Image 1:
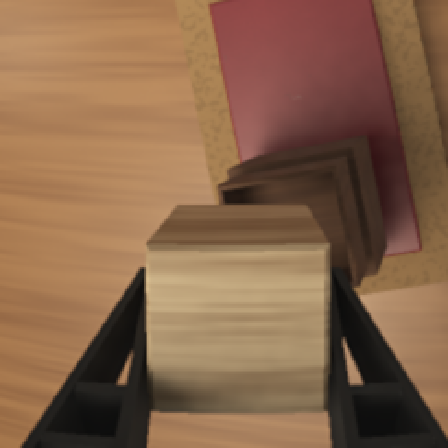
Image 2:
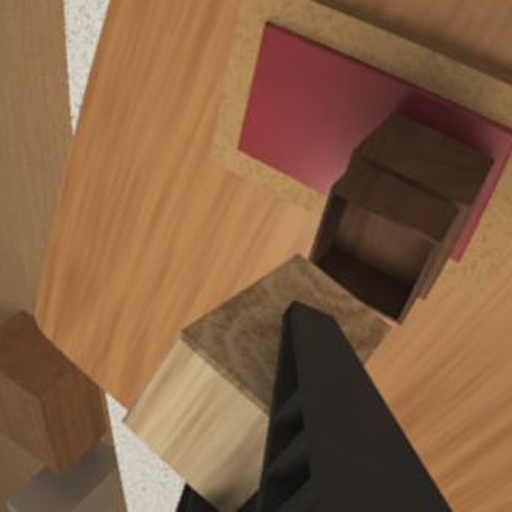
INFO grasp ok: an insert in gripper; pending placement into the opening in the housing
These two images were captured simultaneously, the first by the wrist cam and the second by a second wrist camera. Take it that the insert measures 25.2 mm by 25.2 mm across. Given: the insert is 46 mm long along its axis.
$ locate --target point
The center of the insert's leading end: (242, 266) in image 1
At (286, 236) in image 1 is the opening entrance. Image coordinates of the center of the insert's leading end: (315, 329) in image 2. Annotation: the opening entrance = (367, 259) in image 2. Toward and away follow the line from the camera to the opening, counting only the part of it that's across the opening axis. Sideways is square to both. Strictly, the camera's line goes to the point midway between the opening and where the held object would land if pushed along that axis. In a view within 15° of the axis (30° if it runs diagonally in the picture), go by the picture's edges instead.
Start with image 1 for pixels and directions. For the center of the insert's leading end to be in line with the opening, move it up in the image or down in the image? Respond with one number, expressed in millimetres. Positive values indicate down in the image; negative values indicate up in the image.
0

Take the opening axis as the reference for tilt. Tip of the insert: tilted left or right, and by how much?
Left by 15°

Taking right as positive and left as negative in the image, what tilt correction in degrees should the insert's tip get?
15°

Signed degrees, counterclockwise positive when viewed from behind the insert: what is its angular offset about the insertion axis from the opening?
-11

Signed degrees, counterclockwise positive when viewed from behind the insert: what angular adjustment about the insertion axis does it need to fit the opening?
+11

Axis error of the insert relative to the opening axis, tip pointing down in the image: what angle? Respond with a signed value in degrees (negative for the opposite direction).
4

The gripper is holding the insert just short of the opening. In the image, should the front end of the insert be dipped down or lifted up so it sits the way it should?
up

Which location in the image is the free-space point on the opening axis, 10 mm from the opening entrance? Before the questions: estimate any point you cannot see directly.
(276, 247)

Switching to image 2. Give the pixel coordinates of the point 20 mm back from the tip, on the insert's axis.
(274, 367)

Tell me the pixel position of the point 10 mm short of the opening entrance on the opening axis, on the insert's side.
(350, 281)

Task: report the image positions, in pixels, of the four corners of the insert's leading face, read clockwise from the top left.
(301, 256), (388, 326), (328, 397), (248, 330)

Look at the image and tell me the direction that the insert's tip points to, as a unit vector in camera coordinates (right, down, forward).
[0.44, -0.09, 0.89]

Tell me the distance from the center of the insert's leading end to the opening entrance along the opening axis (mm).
25

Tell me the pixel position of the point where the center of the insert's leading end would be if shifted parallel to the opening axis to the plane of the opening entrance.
(362, 268)

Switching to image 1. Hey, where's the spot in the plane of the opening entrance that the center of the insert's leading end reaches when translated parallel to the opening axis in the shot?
(273, 237)

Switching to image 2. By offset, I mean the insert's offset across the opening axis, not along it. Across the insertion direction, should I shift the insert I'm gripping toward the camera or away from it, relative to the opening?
I should shift it toward the camera.

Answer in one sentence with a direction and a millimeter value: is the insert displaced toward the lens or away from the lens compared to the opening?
It is displaced 3 mm away from the lens.
